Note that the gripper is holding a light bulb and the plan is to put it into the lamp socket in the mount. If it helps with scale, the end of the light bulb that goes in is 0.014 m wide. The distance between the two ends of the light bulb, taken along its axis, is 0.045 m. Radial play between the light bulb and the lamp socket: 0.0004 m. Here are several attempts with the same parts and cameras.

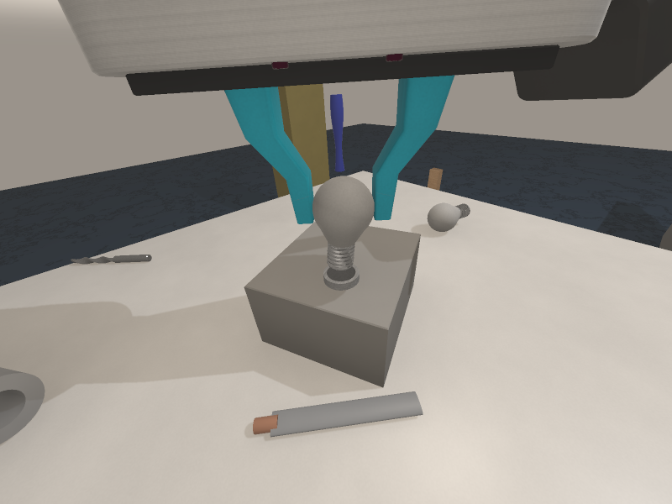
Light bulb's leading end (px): [340, 263]
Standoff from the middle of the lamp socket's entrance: 2.5 mm

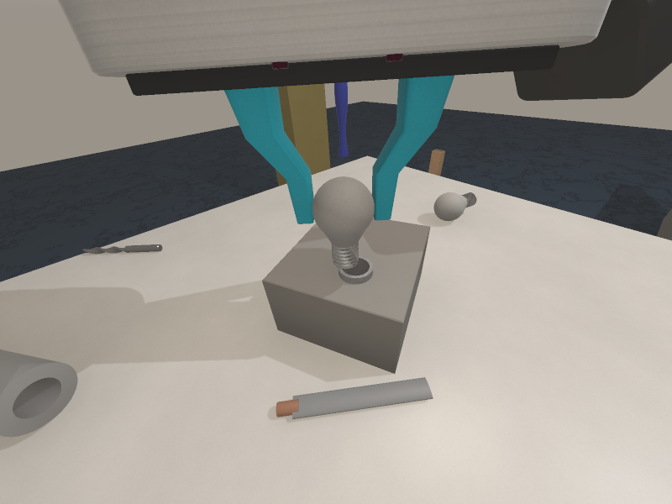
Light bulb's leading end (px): [345, 261]
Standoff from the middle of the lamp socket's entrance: 3.2 mm

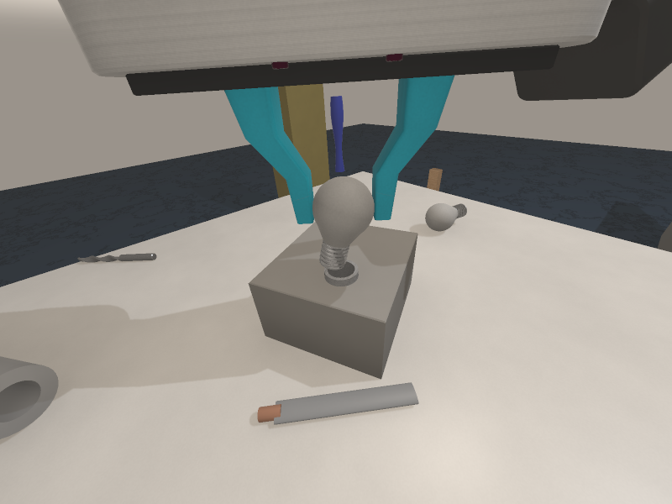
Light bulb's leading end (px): [332, 262]
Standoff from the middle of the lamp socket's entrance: 5.6 mm

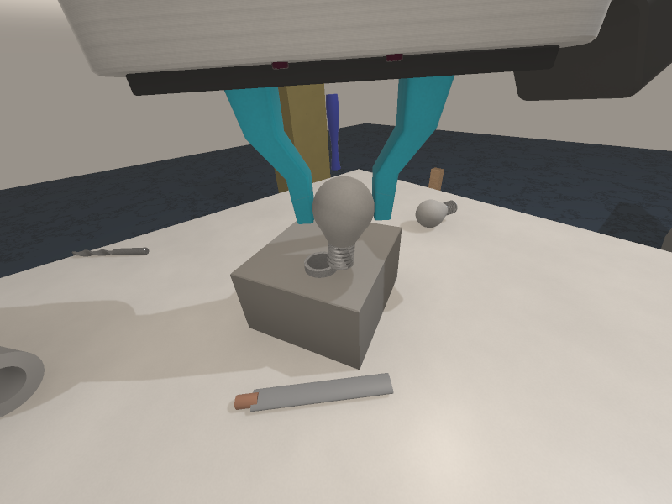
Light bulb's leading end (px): [340, 262]
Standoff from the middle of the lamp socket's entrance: 1.9 mm
